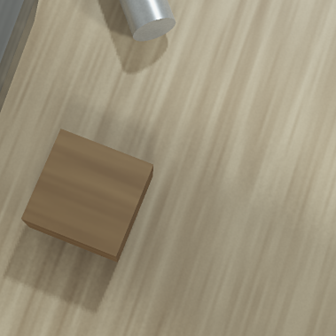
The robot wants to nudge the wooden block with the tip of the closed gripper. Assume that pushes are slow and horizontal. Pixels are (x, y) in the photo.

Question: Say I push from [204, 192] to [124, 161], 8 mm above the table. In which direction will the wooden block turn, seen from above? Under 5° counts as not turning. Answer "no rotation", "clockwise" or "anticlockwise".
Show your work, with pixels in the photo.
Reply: In the photo, it goes mostly left.
The center of mass is at [89, 196].
The push's line passes above the center of mass.
Pushing left, above the center of mass, turns it counterclockwise.
Answer: anticlockwise
